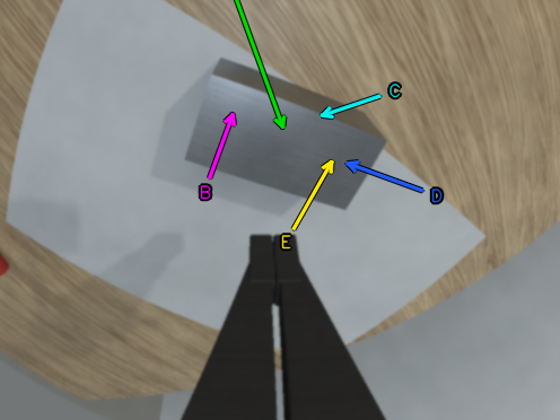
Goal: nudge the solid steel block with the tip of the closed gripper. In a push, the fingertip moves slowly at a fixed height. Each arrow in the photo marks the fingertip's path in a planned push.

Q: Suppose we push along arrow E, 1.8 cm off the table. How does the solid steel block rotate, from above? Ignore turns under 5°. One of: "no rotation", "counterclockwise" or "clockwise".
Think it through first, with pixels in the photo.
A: The push goes from (293, 228) to (331, 161).
In the photo, it goes mostly up.
The center of mass is at (284, 133).
The push's line passes right of the center of mass.
Pushing up, right of the center of mass, turns it counterclockwise.
Answer: counterclockwise
